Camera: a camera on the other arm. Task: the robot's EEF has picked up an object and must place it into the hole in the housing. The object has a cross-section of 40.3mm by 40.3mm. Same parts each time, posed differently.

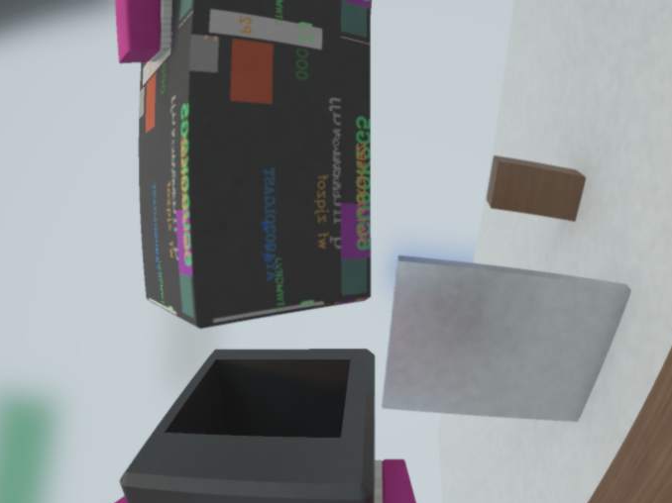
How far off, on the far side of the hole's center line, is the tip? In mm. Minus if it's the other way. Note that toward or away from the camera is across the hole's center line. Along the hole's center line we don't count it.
-6.9
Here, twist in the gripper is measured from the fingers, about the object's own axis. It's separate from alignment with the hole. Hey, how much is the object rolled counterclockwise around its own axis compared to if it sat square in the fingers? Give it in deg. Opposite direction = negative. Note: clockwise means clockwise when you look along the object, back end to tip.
0
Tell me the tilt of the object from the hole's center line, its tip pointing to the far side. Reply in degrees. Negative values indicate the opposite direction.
-6
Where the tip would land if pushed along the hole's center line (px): (260, 405)
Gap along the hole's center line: 27.9 mm

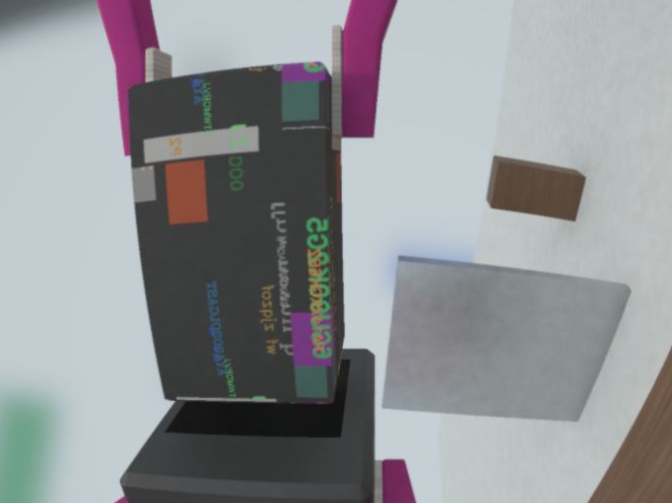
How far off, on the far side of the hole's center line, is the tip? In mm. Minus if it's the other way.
0.0
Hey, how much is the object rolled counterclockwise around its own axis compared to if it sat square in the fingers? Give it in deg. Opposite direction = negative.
0
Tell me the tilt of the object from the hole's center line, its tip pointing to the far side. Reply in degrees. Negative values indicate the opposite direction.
0
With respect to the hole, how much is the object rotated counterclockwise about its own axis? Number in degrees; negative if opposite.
0
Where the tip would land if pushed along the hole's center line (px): (266, 392)
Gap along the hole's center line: 7.5 mm

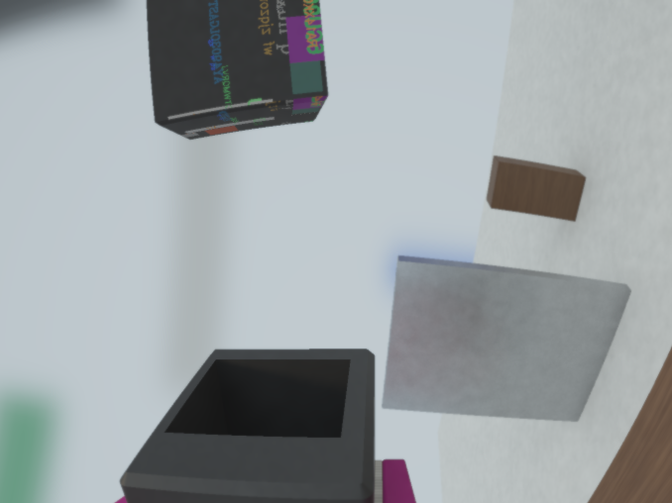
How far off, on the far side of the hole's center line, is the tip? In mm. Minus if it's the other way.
17.6
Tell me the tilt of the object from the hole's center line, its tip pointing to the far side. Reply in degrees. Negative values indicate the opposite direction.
-3
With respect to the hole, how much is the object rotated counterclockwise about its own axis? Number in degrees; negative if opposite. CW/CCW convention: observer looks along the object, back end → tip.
11
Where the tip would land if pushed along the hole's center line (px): (262, 365)
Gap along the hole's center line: 71.2 mm

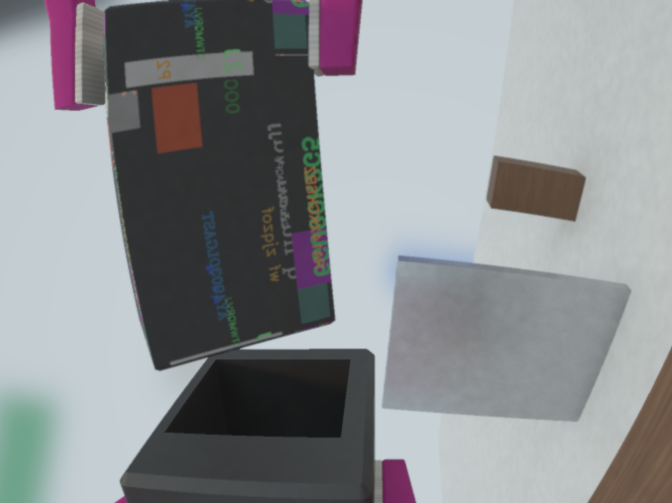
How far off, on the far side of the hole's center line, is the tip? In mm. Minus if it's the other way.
-3.5
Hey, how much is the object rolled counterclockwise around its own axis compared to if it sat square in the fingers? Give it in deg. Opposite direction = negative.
32
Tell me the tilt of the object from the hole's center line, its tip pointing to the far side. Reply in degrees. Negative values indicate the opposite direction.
-1
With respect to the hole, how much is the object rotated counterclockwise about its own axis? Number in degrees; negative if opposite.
32
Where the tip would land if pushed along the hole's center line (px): (236, 402)
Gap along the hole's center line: 21.8 mm

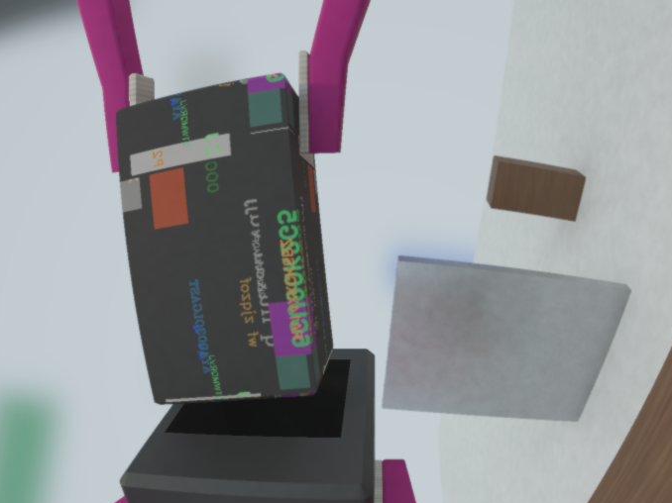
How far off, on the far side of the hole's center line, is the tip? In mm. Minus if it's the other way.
1.9
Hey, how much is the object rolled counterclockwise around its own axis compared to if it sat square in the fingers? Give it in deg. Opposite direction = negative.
0
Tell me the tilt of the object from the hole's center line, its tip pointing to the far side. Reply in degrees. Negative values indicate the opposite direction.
-9
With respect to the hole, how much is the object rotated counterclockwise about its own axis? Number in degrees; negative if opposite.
0
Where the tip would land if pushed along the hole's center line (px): (255, 390)
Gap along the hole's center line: 4.6 mm

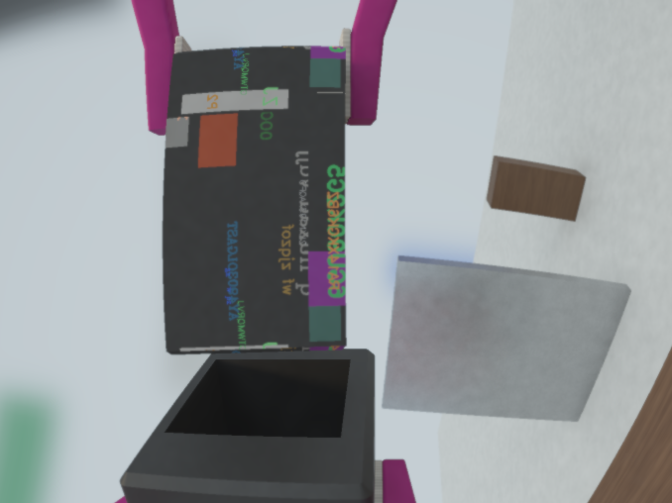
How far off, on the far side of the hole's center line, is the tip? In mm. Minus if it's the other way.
0.9
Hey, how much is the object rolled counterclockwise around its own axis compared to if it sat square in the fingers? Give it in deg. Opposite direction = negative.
0
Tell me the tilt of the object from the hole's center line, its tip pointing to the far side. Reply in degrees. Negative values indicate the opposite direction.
-15
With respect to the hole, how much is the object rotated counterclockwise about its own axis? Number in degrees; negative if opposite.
9
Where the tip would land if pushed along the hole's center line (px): (267, 390)
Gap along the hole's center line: 14.2 mm
